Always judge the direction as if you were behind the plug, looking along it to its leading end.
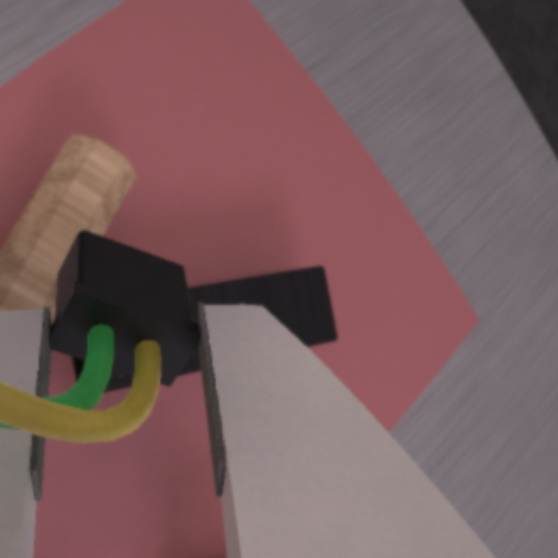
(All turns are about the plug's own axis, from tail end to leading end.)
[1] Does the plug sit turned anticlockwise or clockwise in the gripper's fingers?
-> Clockwise
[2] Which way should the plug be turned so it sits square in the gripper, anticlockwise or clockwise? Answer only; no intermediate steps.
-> Anticlockwise
